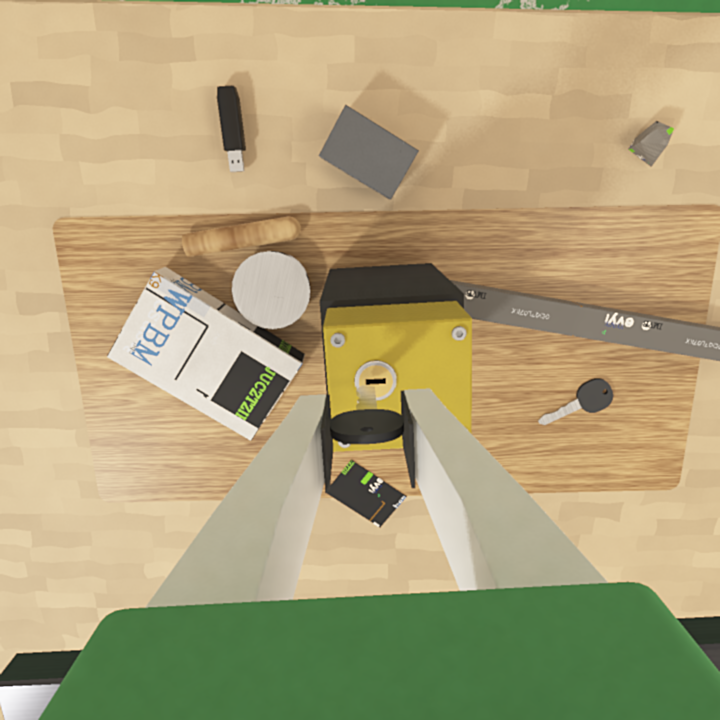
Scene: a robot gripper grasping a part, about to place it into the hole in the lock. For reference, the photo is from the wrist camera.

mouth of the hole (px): x=375, y=381
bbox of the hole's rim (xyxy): [365, 378, 386, 384]
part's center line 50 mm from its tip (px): x=367, y=434
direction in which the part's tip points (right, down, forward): [-0.01, -0.24, 0.97]
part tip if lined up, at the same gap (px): x=376, y=386
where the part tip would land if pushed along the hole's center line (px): x=364, y=382
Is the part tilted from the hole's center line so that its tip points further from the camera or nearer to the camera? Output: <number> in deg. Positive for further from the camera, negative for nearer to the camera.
3
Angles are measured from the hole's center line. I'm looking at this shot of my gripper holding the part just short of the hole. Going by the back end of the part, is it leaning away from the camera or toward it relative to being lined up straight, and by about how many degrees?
Toward the camera, 3°
